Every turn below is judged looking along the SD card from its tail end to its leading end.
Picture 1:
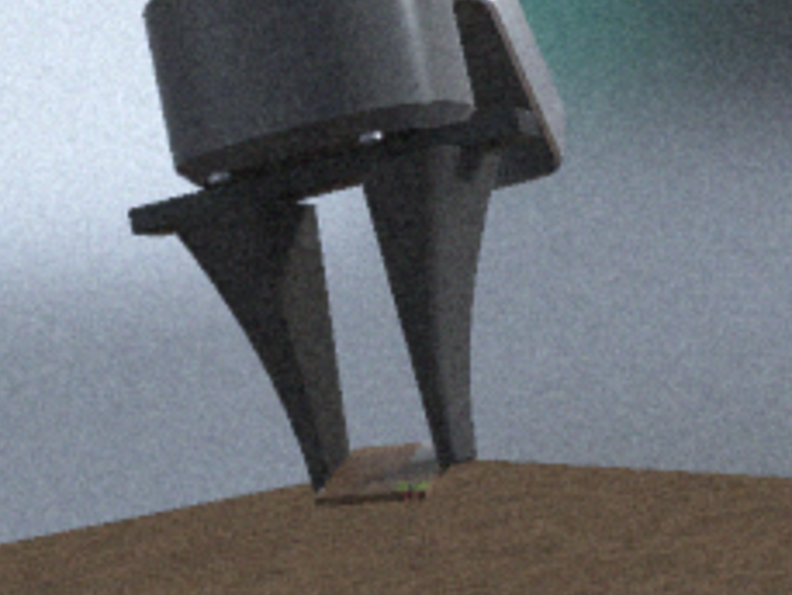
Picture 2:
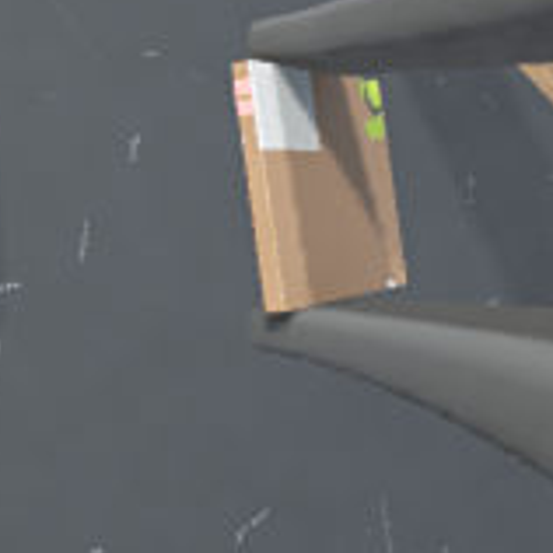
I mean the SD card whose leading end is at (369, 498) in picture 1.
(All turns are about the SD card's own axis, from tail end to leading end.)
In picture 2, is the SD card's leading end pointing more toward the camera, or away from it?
away
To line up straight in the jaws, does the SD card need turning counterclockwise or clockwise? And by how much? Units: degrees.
clockwise, 8.4°
